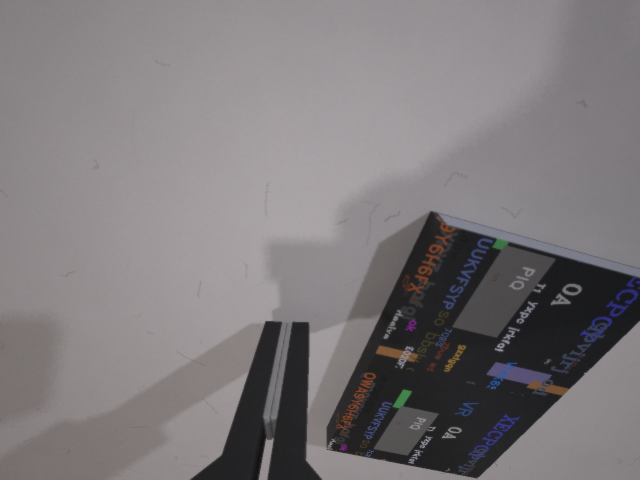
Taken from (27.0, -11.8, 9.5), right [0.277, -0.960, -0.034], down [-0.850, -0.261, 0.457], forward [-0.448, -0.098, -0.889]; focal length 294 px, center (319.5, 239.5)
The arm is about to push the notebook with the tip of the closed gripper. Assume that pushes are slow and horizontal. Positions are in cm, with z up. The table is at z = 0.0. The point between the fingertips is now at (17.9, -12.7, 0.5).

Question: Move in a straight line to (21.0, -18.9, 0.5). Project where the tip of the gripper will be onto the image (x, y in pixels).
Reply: (461, 311)

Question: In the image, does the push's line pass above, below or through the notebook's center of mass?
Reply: Above it

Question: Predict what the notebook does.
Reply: It slides, and turns clockwise by about 25° (seen from above).

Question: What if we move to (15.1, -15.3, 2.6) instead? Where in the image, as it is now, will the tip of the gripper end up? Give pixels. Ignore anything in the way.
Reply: (328, 434)

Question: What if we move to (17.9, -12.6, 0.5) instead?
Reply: (285, 331)
